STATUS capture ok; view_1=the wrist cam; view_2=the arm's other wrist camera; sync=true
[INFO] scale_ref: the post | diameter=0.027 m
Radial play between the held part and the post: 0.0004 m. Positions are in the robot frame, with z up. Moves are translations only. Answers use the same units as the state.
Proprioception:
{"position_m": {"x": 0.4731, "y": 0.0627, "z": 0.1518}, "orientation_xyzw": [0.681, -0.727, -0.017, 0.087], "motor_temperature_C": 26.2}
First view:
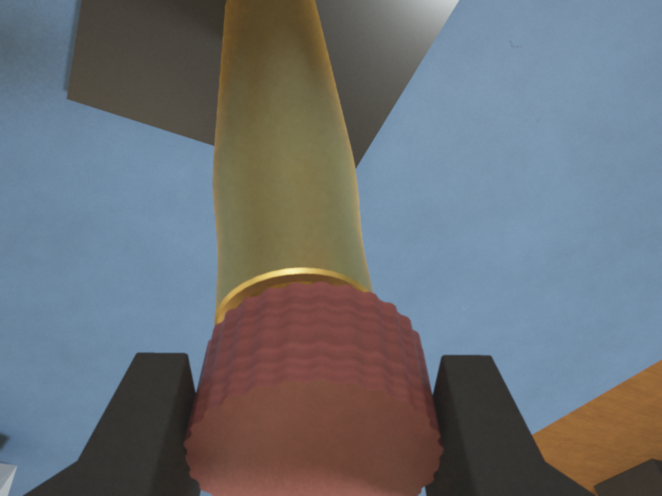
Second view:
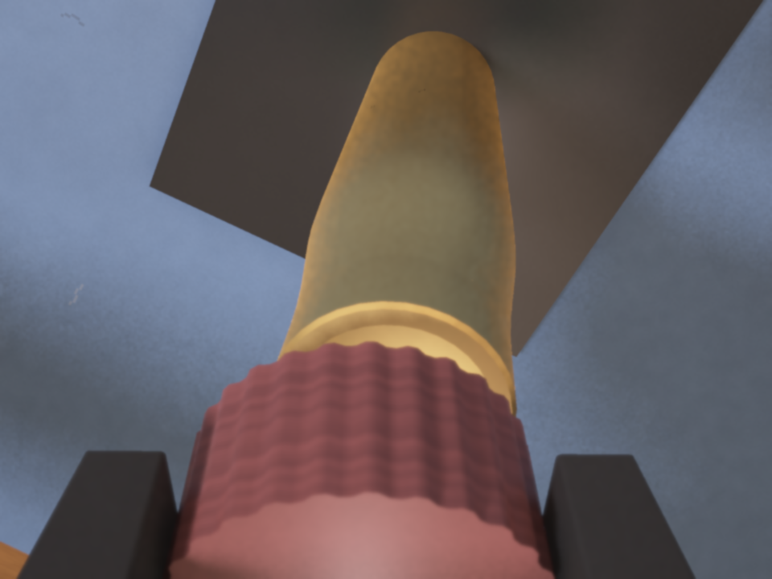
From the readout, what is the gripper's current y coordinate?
0.0627

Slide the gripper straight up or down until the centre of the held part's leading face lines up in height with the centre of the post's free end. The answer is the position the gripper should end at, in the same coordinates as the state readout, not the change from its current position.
{"x": 0.4731, "y": 0.0627, "z": 0.1437}
